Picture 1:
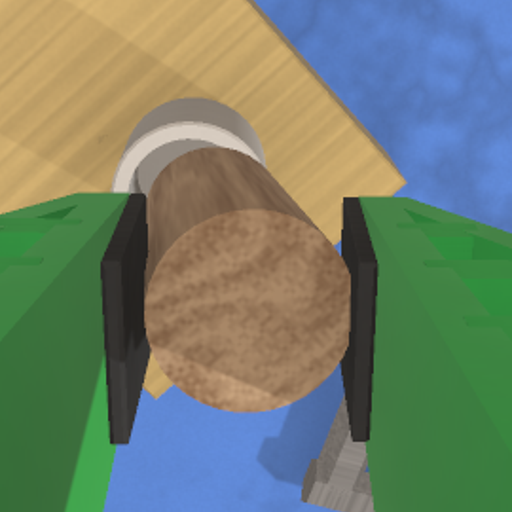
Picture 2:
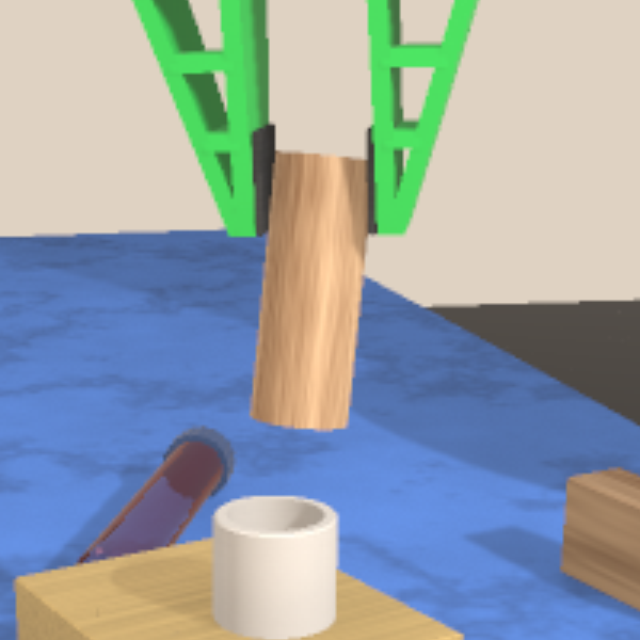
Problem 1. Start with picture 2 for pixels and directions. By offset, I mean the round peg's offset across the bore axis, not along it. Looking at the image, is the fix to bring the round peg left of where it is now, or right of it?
The fix is to bring it left.

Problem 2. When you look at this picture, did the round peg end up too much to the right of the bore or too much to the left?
right

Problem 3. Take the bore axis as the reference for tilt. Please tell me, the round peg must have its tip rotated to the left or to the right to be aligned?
To the right.

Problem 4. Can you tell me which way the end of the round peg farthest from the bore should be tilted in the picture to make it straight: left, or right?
Left

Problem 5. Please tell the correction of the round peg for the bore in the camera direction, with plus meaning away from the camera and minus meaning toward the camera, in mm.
-2.0 mm

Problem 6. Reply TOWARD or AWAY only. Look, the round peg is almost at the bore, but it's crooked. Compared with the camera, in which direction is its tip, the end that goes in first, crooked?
TOWARD

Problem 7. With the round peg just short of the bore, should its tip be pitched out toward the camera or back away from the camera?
Back away from the camera

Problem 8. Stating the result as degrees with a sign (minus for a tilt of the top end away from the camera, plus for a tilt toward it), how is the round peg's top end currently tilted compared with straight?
-5.8°
